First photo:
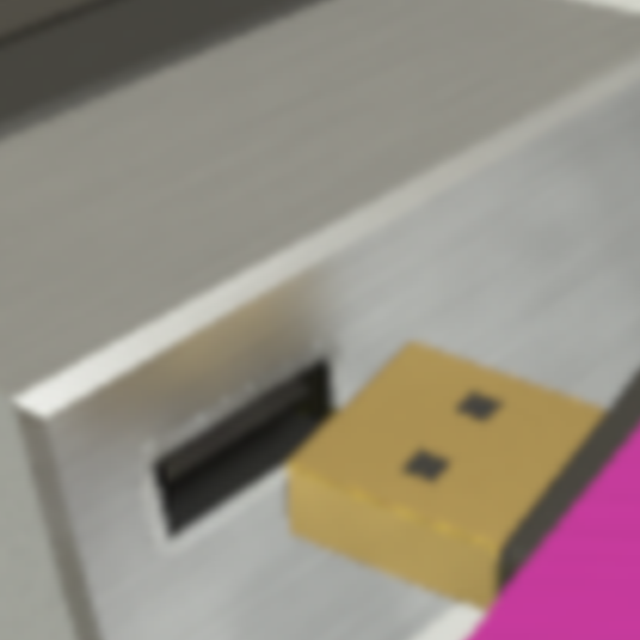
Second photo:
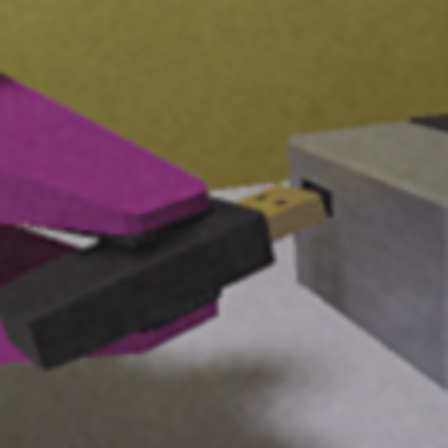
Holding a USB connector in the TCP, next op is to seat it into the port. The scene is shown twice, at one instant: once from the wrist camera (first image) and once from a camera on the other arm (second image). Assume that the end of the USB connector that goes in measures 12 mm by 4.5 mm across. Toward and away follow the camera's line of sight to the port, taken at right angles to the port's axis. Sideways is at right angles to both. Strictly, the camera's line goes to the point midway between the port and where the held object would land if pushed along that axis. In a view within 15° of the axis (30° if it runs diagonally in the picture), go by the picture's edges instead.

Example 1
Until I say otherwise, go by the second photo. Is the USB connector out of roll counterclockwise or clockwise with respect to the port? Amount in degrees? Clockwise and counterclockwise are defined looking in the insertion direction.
0.0°

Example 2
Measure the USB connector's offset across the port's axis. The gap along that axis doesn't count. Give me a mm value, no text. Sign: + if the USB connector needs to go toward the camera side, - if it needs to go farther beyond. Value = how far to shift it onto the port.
-3.1

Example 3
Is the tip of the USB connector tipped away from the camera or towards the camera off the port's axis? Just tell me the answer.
Away

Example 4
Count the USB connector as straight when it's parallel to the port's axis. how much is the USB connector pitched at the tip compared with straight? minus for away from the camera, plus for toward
-9.5°

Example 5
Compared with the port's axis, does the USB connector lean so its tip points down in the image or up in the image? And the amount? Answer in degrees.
12.1° up
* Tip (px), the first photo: (349, 432)
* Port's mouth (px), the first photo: (249, 445)
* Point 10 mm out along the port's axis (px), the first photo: (398, 514)
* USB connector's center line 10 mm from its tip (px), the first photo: (533, 501)
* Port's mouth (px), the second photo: (316, 197)
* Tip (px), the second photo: (301, 200)
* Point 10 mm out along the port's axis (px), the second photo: (261, 206)
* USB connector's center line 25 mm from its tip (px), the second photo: (171, 258)
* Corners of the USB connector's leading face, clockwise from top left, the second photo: (277, 182), (321, 193), (326, 219), (282, 207)
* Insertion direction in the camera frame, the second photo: [0.92, -0.21, 0.33]
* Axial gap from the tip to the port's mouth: 4.1 mm
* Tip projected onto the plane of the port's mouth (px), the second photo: (324, 196)
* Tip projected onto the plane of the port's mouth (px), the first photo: (290, 406)
